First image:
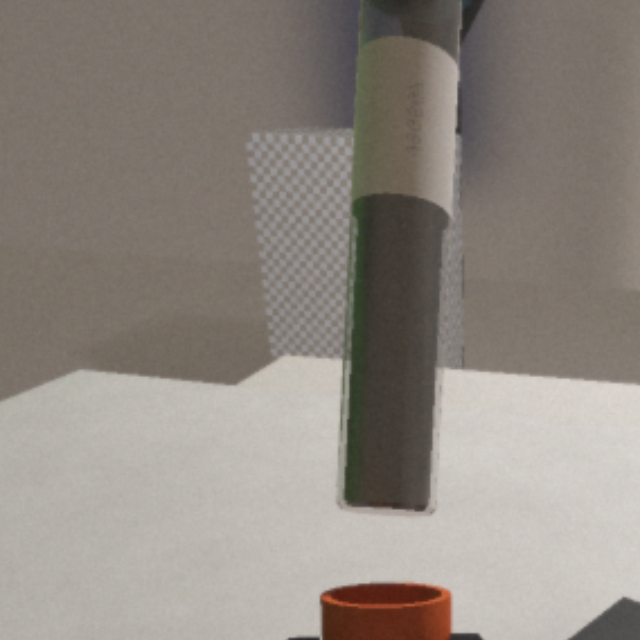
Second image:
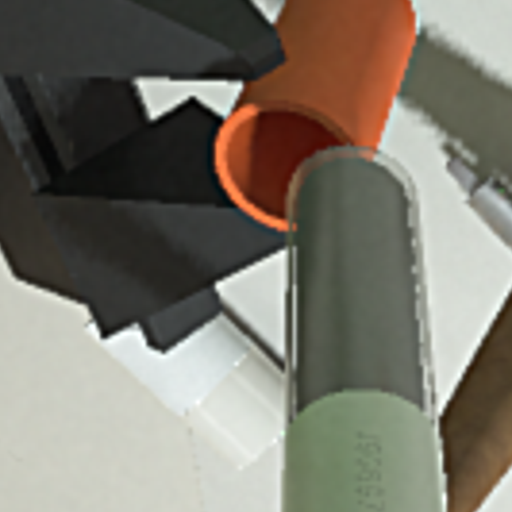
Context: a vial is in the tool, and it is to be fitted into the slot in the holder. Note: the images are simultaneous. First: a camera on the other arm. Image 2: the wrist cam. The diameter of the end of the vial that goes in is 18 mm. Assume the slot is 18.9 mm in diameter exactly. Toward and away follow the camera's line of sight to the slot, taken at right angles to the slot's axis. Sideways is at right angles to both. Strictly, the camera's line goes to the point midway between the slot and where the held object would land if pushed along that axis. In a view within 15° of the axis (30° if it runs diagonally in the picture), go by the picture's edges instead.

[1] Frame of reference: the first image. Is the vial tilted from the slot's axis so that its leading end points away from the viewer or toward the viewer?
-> toward

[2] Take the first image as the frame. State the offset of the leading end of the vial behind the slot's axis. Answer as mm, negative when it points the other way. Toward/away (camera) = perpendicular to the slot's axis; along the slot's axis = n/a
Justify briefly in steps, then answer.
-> The first image: leading end at [386, 512], slot at [386, 594]
The second image: leading end at [353, 199], slot at [290, 168]
Let g be the gap along the axis, d the offset away from the first image's camera, and s the offset to the right in the first image
s ≈ 0.3 mm
In the first image it looks 14.9 mm out along the axis: 0.98 g + 0.19 d = 14.9
In the second image it looks 9.4 mm across the axis (right is positive): 0.74 d + 0.68 s = 9.4
Solving: g = 12.8 mm, d = 12.4 mm
Answer: 12.4

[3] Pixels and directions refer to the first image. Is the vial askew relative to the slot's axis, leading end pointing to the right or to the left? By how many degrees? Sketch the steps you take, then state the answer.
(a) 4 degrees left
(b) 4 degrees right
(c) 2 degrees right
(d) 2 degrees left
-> Leading end at [386, 512]
50 mm back along its center line: [400, 237]
If it were straight, that would be at [380, 219]
The difference has a component of 19.6 px to the right
At about 5.78 px/mm, that's 19.6 / 5.78 = 3.4 mm
Its back end leans asin(3.4 / 50) = 4° that way, so its leading end points to the left
Answer: a

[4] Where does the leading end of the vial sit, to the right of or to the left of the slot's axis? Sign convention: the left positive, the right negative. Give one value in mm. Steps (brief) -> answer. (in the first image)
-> Leading end at [386, 512], slot at [386, 594]
Gap along the axis ≈ 12.7 mm
Pushed straight in, it lands at [387, 580]
Its miss has a component of 1.5 px to the right
Scale that way ≈ 5.72 px/mm
Offset = 1.5 / 5.72 = 0.3 mm
Answer: -0.3

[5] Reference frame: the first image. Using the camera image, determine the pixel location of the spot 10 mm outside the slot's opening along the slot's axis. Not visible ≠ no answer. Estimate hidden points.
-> [385, 535]

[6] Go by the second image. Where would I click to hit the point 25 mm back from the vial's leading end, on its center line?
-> [357, 304]

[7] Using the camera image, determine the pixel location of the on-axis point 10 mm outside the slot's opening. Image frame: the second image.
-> [275, 204]

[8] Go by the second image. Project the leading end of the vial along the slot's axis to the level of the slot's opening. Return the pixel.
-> [369, 152]
